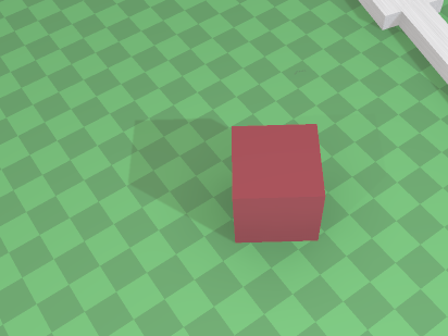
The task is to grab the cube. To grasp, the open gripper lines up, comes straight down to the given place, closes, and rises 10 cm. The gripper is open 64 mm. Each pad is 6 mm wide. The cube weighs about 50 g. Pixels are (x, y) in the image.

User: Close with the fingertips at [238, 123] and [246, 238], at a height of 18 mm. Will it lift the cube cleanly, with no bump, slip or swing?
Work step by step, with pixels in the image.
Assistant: Way in: clear.
The fingers overlap it by 21 mm from their tips.
Width at the pads: 38 mm
Once gripped, the pads press on it head-on.
Weight: about 50 g
Center of mass: [275, 184], 15 mm horizontally from the middle of where it's gripped
The pads can hold that.
Answer: Yes.
